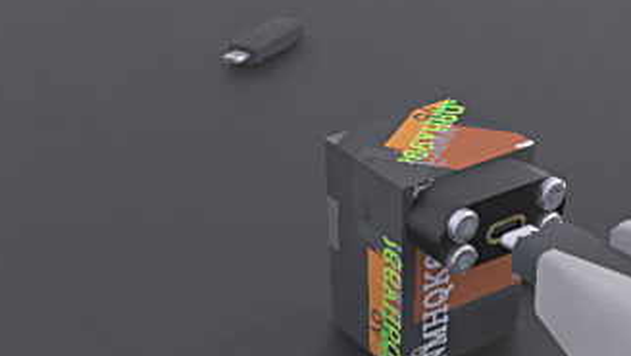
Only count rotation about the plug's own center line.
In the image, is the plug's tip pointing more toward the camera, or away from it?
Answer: Away
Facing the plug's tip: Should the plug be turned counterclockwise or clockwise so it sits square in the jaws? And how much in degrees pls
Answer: 0 degrees
